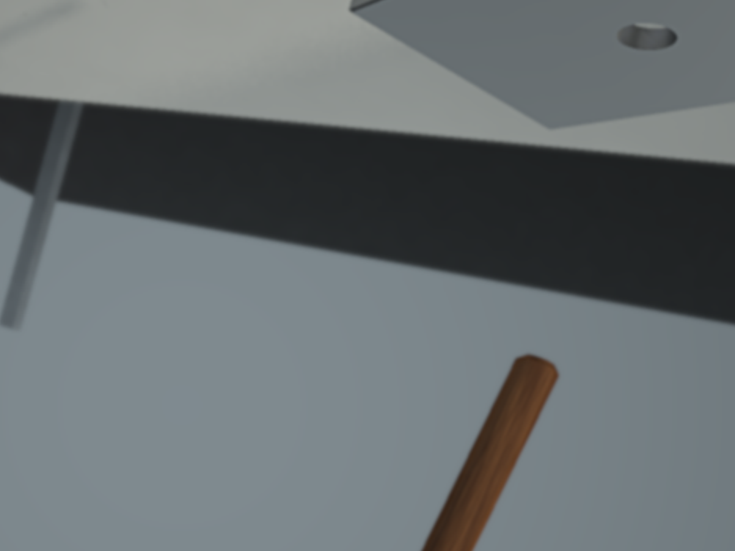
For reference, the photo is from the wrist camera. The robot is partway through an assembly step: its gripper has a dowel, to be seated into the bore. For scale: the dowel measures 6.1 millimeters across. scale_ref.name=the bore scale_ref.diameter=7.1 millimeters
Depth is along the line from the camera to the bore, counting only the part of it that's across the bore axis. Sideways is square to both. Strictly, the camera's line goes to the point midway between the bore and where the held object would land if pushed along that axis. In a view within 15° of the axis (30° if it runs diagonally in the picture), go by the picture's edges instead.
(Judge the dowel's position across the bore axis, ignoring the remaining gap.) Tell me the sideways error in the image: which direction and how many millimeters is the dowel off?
Left, 0.6 mm

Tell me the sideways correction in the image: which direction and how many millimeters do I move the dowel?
Right, 0.6 mm

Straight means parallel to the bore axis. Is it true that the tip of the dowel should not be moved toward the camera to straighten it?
No

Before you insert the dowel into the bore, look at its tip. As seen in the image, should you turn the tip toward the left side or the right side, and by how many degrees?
The left side, 8 degrees

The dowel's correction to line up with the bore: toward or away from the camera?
Toward

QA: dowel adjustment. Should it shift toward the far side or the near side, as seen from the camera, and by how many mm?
Near side, 4.1 mm

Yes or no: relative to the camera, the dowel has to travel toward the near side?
Yes
